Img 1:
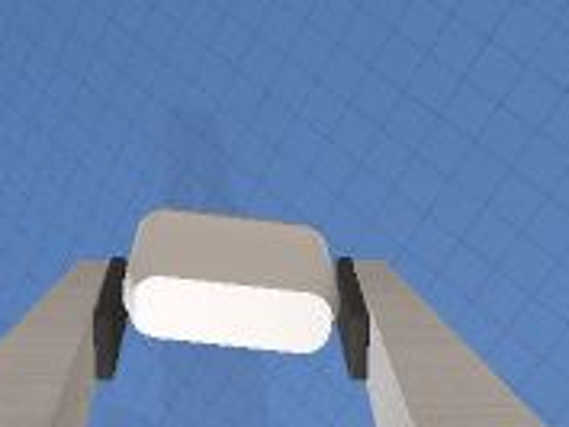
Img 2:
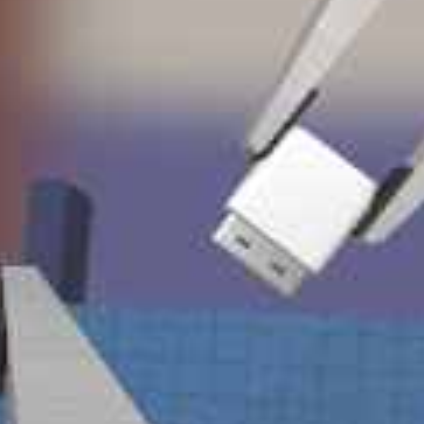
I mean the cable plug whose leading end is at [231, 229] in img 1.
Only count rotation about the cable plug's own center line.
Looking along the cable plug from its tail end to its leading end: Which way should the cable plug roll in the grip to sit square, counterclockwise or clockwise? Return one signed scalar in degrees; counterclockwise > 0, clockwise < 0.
7
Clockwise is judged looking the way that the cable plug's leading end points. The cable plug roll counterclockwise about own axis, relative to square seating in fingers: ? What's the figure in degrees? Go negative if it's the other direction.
-7
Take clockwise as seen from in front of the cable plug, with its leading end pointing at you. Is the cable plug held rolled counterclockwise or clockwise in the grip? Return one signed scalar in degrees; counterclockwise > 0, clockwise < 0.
7
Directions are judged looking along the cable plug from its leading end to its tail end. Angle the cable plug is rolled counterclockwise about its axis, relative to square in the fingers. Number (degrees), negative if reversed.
7
